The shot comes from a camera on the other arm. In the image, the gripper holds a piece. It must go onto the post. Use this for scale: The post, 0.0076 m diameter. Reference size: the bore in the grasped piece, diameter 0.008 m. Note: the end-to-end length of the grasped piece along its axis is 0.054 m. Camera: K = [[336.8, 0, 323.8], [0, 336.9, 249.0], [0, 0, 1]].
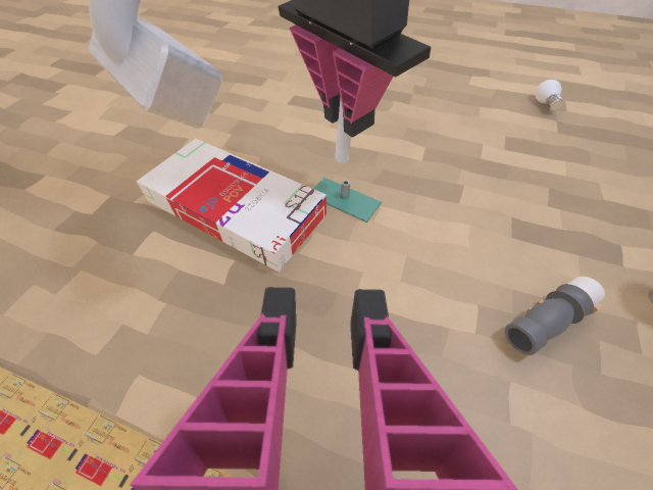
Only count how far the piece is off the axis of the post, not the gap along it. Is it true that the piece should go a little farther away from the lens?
No
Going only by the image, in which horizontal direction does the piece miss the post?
Leftward
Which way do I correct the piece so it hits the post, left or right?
right
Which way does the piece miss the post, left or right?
left
